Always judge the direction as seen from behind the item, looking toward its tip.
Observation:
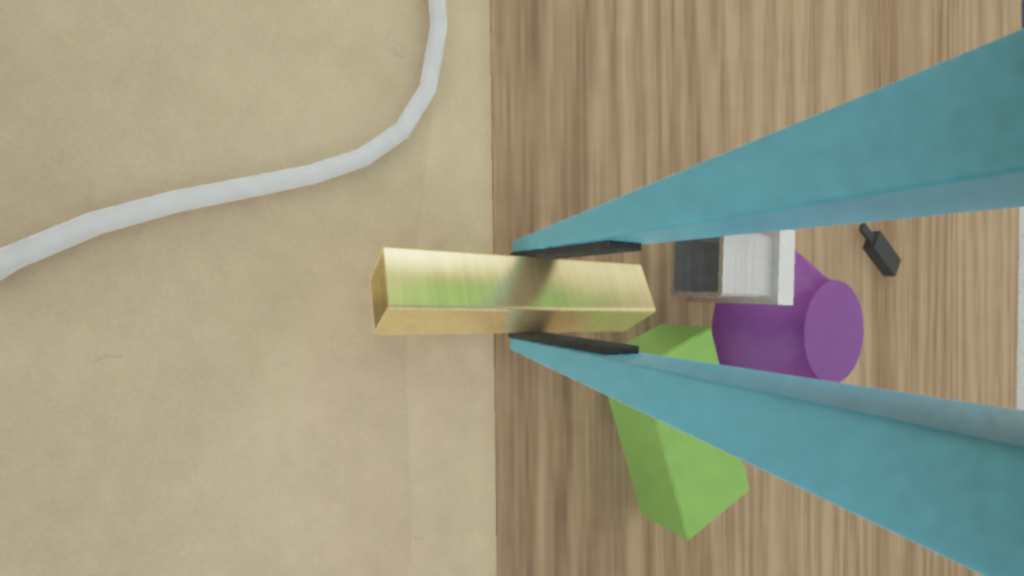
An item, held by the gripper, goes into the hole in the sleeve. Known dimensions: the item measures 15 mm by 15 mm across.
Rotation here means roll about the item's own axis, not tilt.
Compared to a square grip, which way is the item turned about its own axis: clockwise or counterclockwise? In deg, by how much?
Counterclockwise, 27 degrees
